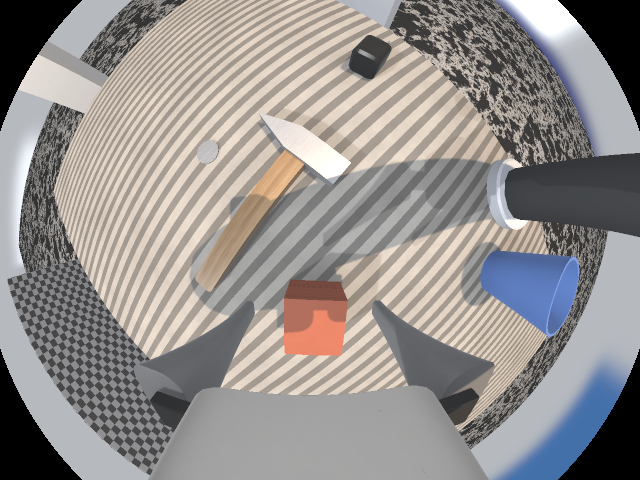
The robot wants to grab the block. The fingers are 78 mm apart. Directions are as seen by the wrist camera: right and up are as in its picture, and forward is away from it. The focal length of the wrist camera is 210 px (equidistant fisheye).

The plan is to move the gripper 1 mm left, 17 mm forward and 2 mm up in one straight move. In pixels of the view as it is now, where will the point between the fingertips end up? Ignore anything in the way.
(313, 299)

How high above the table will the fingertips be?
49 mm

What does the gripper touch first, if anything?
Nothing

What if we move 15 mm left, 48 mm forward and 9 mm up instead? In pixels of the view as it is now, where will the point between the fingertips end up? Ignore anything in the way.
(297, 281)

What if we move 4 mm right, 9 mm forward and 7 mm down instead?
(319, 316)

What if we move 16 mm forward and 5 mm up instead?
(313, 296)

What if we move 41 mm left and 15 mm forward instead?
(257, 301)
